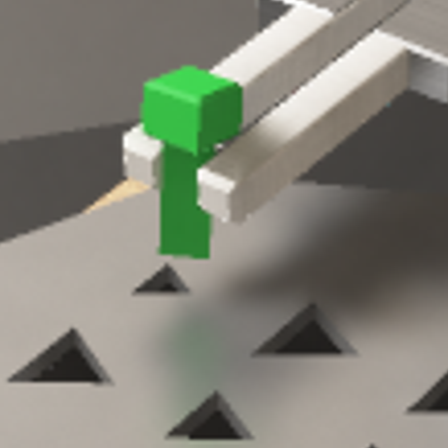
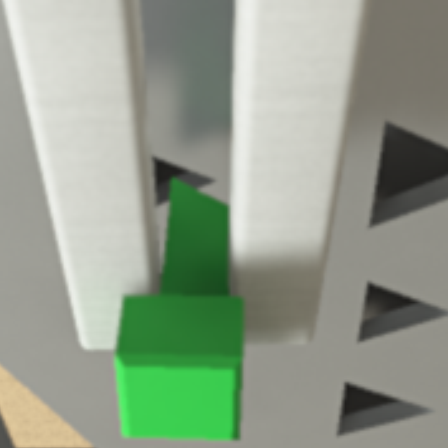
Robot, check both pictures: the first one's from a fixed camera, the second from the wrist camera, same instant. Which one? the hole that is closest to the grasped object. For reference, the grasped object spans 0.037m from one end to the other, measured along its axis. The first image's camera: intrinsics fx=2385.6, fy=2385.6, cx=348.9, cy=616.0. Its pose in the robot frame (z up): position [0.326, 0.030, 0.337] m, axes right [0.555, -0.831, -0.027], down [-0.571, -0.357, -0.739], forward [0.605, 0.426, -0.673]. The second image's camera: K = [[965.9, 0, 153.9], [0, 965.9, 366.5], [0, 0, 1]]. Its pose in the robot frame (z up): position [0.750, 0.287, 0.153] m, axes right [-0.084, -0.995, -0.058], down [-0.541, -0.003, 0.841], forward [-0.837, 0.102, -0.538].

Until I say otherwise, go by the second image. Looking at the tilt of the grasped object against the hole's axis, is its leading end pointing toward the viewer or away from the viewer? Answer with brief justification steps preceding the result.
If it were straight, the grasped object would be seen about 48° from end-on
It's seen about 37° from end-on
Its back end leans 48 - 37 = 11° toward the viewer, so its leading end points away from the viewer
Answer: away
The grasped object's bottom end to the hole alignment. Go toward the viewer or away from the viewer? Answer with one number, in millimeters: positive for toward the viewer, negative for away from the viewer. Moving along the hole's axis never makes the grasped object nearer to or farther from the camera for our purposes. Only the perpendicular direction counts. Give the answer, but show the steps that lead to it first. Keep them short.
The second image: leading end at (194, 208), hole at (166, 181)
The first image: leading end at (186, 251), hole at (164, 283)
Let g be the gap along the axis, d the offset away from the second image's camera, and s the offset to the right in the second image
s ≈ 4.2 mm
In the second image it looks 3.5 mm out along the axis: 0.73 g + 0.69 d - 0.01 s = 3.5
In the first image it looks 6.2 mm out along the axis: 0.83 g - 0.39 d - 0.4 s = 6.2
Solving: g = 8.0 mm, d = -3.3 mm
Answer: -3.3
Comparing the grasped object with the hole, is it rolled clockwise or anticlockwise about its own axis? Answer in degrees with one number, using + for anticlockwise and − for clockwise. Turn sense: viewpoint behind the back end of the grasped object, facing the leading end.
-2
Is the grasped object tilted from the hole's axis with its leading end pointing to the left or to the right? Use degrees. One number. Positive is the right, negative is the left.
+1
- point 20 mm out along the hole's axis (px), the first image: (156, 201)
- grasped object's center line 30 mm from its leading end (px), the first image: (192, 113)
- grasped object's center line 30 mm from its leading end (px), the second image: (182, 362)
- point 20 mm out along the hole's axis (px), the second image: (159, 289)
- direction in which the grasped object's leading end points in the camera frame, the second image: [0.08, -0.72, 0.69]
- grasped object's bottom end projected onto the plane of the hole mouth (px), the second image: (196, 167)
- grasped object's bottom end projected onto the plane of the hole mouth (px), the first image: (189, 283)
